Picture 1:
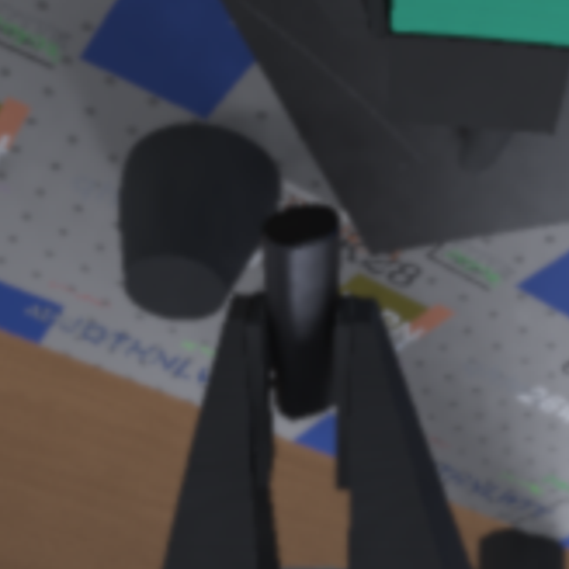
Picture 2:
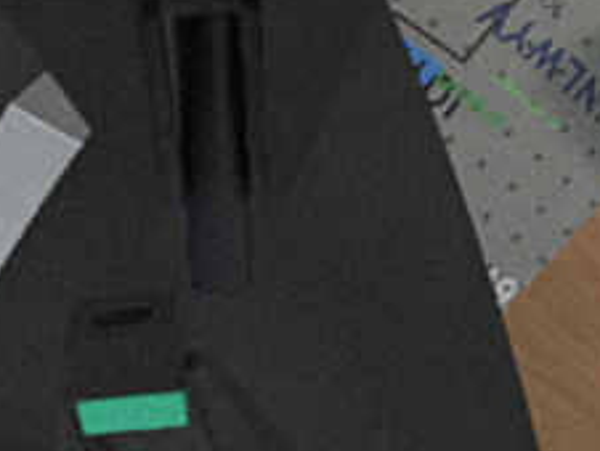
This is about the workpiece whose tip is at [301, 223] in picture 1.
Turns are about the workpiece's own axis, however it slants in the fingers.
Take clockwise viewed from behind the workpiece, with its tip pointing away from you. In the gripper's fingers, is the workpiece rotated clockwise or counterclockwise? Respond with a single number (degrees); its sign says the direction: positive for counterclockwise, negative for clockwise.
-22
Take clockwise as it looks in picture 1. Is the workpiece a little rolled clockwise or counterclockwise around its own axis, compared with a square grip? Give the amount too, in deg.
Counterclockwise, 22 deg
